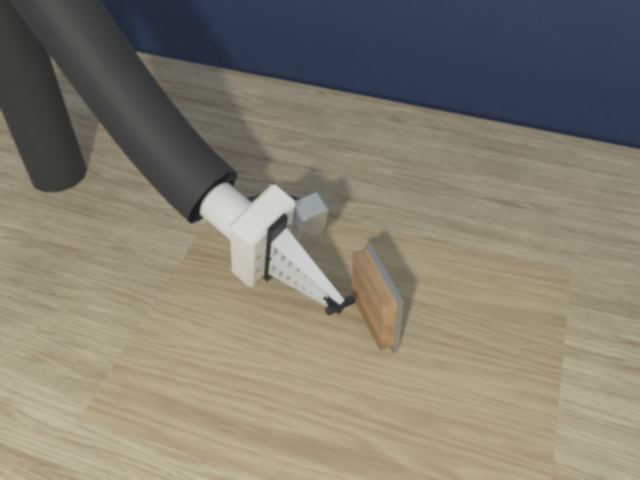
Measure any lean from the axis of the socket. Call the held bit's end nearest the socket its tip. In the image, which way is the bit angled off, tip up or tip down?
Tip up
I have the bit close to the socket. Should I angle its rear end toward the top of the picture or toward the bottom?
Top
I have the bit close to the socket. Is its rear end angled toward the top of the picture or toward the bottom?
Bottom
